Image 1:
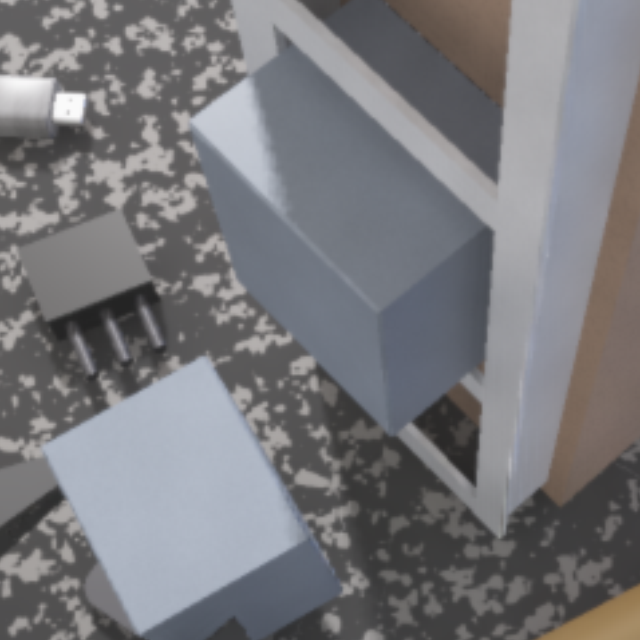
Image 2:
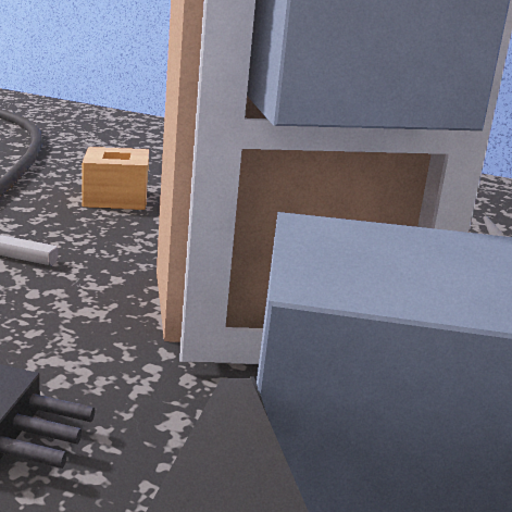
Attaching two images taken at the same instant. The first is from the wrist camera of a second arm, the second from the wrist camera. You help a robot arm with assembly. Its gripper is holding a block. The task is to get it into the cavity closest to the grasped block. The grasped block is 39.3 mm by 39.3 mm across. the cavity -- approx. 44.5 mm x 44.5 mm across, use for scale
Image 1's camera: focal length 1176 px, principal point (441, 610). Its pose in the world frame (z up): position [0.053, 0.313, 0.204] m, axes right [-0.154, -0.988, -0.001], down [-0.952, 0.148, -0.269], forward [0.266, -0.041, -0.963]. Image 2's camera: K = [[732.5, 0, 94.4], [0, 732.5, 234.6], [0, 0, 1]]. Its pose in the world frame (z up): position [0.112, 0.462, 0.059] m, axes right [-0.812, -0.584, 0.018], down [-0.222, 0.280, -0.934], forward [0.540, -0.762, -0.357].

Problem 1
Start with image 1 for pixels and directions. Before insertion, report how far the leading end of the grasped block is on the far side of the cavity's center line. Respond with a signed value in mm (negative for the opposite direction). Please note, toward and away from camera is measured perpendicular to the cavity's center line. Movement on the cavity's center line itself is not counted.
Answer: +2

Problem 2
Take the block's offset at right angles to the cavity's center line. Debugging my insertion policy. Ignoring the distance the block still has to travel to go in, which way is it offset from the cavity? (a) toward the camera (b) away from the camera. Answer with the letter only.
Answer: b

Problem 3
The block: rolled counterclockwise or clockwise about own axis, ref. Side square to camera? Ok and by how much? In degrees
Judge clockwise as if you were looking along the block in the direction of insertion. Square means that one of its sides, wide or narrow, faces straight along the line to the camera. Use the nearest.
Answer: counterclockwise, 22 degrees

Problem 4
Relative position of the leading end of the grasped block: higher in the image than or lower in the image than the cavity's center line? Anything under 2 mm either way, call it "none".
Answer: none

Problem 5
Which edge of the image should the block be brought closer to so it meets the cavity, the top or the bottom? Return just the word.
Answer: top

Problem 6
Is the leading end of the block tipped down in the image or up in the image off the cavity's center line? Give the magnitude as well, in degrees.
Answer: down, 10 degrees

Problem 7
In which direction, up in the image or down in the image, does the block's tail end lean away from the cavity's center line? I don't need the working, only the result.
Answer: up

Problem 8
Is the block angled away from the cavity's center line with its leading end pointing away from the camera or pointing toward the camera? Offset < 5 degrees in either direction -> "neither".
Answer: toward

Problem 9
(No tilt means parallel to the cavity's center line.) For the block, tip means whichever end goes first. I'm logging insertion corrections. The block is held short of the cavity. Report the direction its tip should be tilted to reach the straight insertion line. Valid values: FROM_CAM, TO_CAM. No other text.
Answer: FROM_CAM

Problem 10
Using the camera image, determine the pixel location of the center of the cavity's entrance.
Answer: (399, 376)

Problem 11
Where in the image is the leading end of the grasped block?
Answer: (280, 480)

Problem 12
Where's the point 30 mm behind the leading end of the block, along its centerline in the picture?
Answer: (141, 559)

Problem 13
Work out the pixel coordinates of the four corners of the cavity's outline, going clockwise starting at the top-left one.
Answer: (311, 236), (482, 404), (475, 498), (333, 355)

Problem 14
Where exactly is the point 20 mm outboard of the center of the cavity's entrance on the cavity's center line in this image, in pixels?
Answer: (321, 441)

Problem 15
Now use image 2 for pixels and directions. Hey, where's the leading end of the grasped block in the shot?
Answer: (372, 317)

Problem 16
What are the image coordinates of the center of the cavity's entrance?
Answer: (331, 246)

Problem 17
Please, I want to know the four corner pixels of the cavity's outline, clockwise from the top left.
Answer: (241, 148), (449, 154), (413, 336), (225, 330)

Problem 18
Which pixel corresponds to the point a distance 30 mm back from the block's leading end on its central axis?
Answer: (386, 418)

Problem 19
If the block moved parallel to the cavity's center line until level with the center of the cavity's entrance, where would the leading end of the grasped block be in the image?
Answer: (329, 255)

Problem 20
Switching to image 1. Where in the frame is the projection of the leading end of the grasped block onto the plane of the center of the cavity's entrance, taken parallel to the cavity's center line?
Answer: (399, 381)

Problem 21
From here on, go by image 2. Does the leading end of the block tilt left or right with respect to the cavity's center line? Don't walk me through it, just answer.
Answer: right

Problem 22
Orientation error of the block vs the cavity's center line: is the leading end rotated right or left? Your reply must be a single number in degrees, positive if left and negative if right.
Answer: -13

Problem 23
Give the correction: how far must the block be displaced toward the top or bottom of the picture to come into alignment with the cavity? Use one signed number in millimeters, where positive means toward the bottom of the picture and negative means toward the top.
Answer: -2 mm
